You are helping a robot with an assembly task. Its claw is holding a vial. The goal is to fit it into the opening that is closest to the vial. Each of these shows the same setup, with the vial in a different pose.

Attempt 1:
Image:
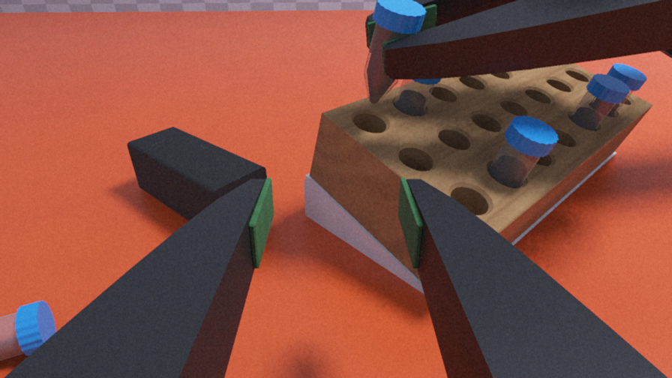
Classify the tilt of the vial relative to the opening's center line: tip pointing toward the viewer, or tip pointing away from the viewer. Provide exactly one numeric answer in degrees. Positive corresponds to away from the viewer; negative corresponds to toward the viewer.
0
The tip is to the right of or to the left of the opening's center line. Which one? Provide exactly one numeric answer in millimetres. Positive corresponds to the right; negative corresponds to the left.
-1
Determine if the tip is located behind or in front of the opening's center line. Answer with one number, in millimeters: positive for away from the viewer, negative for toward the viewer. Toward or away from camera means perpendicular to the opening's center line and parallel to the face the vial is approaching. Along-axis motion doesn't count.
-2
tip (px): (373,103)
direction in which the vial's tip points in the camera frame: [-0.19, 0.71, 0.68]
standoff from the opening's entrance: 10 mm

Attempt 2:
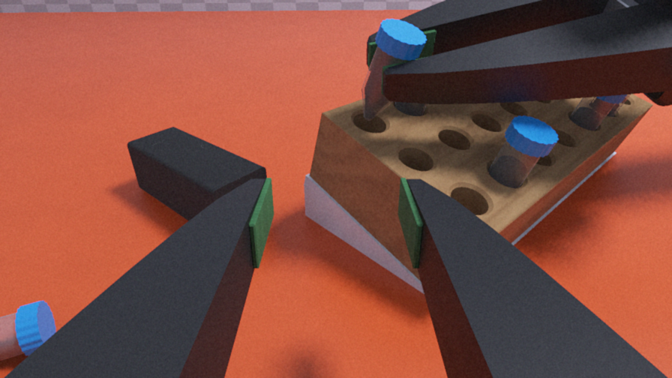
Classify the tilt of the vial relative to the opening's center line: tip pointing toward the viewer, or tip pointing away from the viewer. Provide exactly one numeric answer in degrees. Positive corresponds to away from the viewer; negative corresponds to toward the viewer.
+2
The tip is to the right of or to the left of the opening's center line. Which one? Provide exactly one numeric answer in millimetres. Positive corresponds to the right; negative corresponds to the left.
-2
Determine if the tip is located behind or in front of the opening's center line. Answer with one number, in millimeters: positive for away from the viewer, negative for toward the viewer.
-1
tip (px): (367,118)
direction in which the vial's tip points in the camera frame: [-0.27, 0.66, 0.70]
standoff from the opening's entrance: 2 mm

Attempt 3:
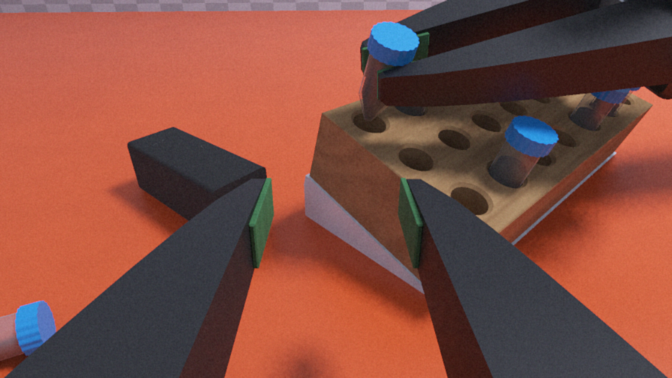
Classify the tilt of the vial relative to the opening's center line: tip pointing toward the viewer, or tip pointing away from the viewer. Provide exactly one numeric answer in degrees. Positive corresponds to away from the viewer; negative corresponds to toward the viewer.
+8
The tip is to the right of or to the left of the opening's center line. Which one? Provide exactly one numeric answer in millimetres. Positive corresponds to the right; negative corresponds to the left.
-1
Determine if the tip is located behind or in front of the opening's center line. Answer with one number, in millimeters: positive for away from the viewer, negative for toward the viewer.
-1
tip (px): (367,118)
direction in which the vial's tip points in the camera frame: [-0.18, 0.60, 0.78]
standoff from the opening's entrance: 1 mm
